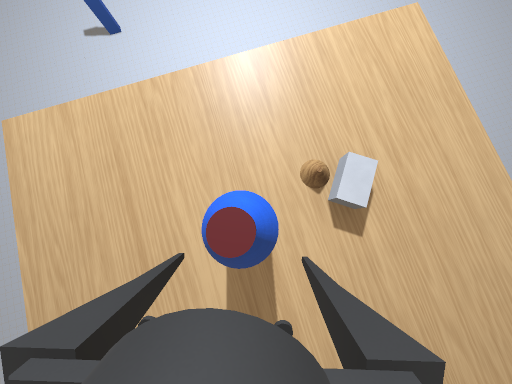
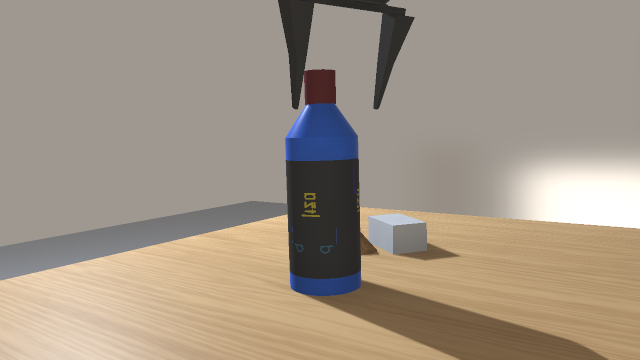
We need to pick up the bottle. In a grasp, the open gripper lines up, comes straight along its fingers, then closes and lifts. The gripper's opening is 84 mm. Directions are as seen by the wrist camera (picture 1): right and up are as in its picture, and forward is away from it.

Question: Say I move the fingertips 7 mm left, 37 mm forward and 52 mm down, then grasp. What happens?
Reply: The fingers miss it, and close on air.

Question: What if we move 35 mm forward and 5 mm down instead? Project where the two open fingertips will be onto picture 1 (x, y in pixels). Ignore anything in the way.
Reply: (198, 248) and (292, 251)

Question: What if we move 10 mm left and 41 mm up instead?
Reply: (170, 197) and (287, 200)
